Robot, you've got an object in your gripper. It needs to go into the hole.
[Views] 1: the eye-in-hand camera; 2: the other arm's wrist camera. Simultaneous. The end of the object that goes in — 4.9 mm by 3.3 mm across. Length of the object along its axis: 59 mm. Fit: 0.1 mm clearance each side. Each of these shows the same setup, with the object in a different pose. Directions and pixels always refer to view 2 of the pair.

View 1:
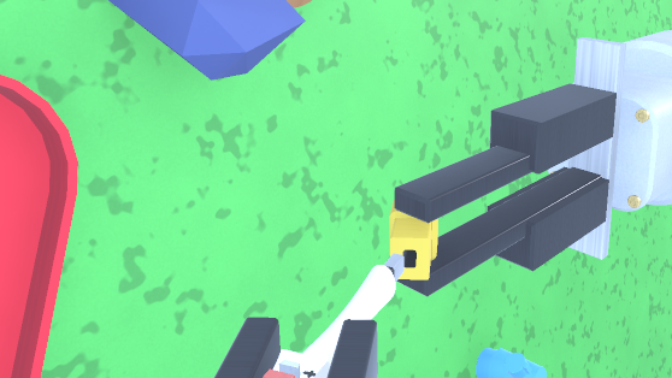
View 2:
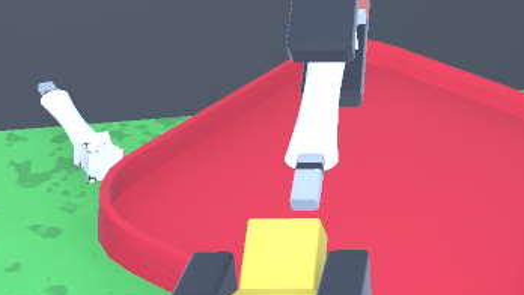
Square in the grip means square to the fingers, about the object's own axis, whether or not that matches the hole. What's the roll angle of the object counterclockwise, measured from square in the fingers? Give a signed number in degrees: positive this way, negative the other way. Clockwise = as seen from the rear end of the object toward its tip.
0

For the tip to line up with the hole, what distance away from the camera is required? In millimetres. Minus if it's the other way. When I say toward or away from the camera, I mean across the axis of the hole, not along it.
-2.1
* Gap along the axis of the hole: 5.1 mm

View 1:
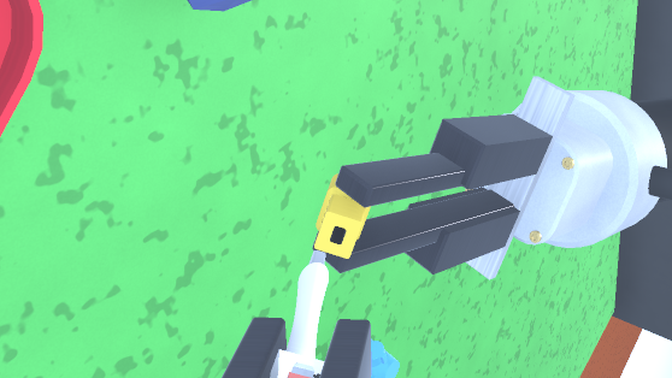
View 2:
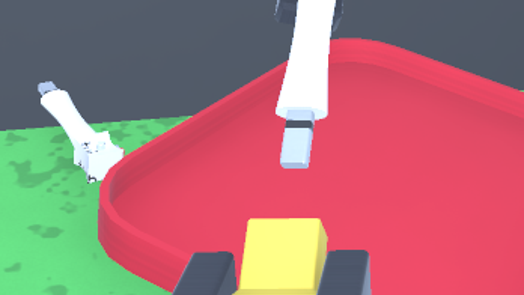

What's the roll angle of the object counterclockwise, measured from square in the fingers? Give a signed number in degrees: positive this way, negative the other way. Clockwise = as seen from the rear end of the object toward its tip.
-21

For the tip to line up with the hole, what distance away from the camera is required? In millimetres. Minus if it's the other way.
-3.6
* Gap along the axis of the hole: 12.9 mm

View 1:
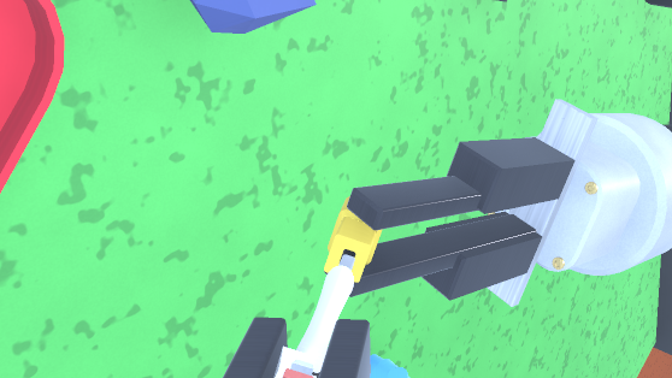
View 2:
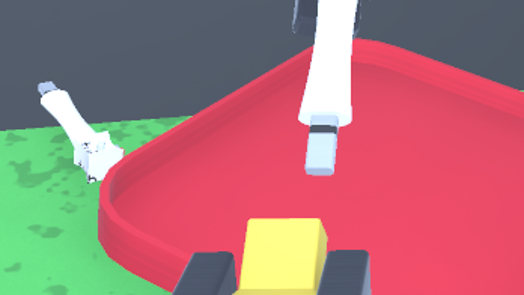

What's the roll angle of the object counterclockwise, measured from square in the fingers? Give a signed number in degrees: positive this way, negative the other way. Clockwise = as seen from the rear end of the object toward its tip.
-17

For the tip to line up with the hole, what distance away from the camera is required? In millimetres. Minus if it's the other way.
1.2
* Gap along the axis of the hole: 10.1 mm

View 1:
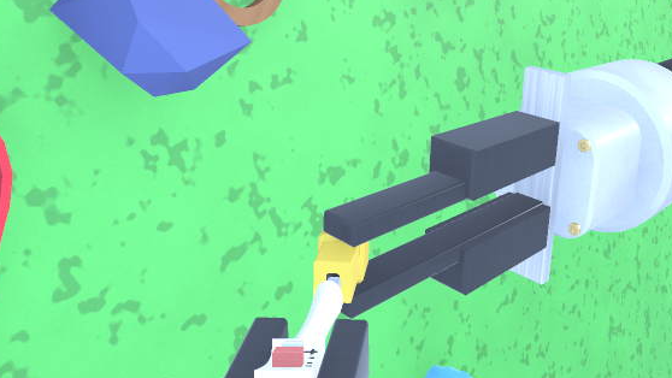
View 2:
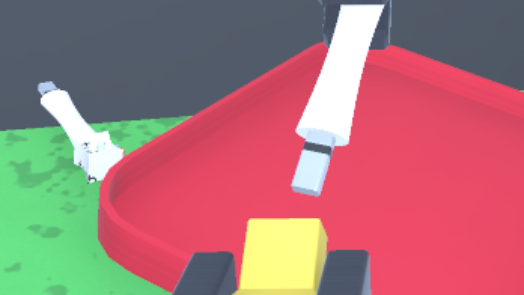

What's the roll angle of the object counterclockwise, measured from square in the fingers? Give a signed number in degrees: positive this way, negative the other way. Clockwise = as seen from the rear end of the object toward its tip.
0

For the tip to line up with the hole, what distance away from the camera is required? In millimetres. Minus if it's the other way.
2.0
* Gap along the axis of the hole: 6.1 mm

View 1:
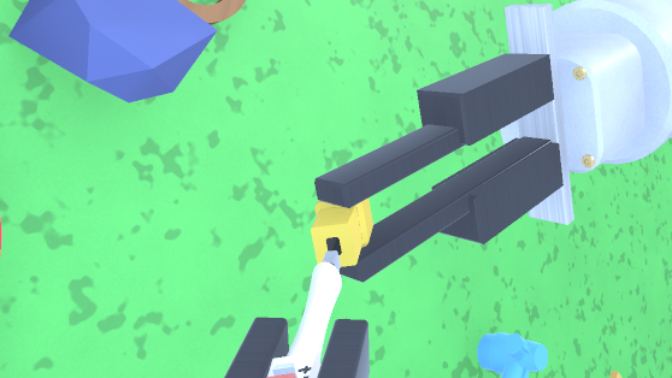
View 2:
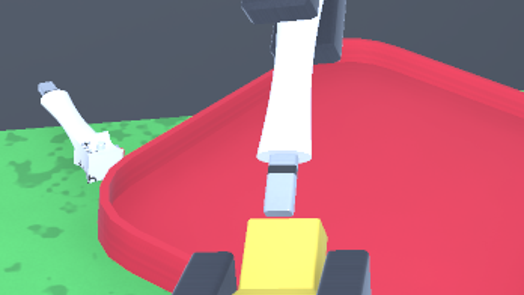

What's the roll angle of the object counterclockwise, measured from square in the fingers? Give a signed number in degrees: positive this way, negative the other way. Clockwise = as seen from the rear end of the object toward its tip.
10

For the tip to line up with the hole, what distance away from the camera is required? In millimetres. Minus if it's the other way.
-0.5
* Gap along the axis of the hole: 2.7 mm

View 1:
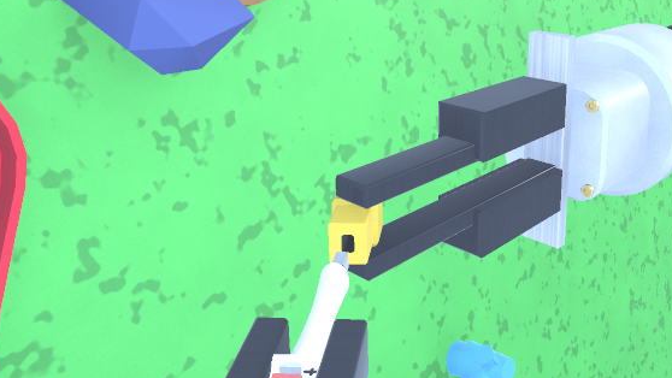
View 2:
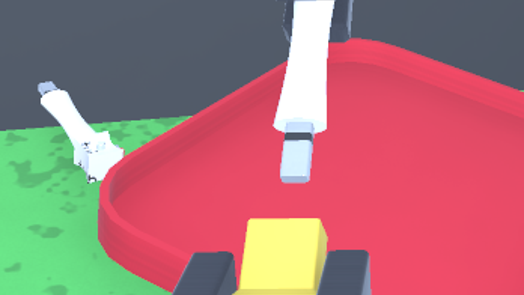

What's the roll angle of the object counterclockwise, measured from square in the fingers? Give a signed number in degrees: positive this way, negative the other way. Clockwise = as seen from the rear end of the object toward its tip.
0

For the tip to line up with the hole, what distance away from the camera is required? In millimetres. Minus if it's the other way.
0.0
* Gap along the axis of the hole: 8.9 mm
